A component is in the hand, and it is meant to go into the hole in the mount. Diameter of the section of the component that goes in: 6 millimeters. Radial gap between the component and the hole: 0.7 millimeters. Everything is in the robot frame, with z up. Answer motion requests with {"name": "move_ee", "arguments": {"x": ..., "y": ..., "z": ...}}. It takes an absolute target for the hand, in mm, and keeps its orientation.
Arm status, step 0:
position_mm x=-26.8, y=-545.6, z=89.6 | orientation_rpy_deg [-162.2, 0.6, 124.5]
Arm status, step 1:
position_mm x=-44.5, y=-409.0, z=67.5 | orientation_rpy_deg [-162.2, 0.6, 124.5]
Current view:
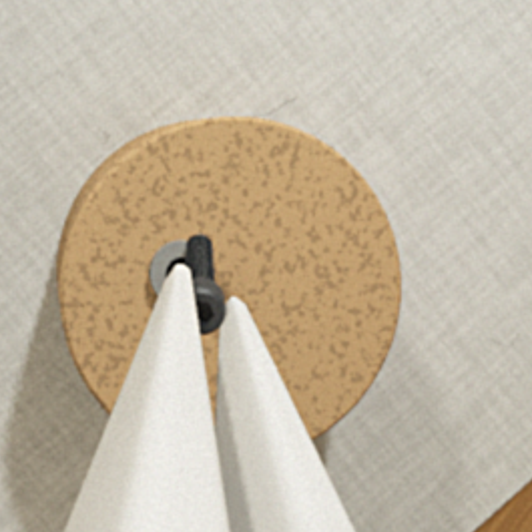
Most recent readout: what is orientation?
[-162.2, 0.6, 124.5]

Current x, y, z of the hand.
x=-44.5, y=-409.0, z=67.5

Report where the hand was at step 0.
x=-26.8, y=-545.6, z=89.6
